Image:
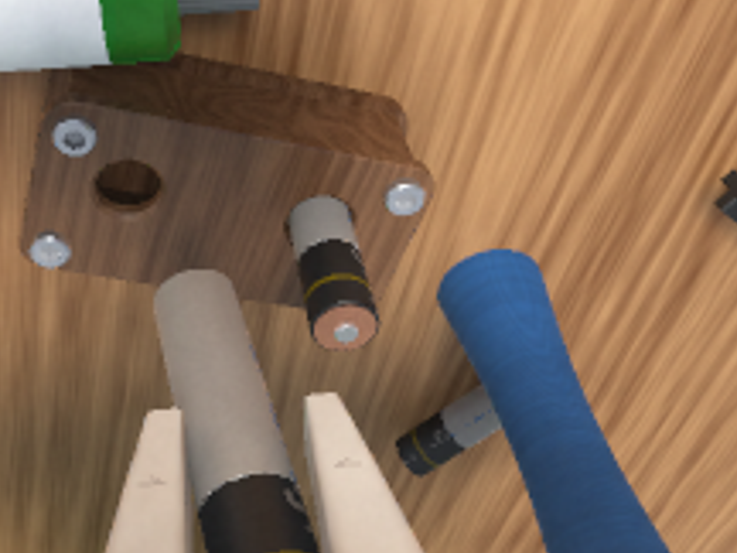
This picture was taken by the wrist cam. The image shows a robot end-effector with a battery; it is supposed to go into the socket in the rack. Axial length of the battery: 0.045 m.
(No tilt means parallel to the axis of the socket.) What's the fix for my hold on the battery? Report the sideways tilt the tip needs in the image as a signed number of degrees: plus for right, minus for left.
9°

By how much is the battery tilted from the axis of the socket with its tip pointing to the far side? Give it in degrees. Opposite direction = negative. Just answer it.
-1

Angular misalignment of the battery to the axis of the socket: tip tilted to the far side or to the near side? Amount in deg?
1° to the near side

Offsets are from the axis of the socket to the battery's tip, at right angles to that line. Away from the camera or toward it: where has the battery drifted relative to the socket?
Toward it

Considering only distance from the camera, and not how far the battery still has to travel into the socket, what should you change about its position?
Move it farther from the camera

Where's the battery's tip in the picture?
[193, 297]

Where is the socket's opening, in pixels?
[128, 190]

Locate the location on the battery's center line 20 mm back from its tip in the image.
[228, 427]

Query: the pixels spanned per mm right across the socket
6.1

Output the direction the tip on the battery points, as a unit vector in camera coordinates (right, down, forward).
[-0.20, -0.58, 0.79]

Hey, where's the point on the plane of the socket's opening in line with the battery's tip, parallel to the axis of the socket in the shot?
[184, 138]
